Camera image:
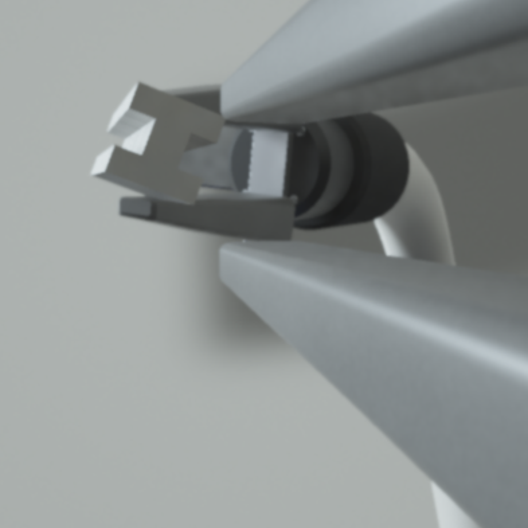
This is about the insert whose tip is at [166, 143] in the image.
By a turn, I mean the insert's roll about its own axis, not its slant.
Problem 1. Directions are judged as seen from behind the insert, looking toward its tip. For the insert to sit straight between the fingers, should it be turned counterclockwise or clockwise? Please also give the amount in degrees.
clockwise, 16°

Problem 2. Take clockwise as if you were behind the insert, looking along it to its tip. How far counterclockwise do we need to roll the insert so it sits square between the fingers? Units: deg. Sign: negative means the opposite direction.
-16
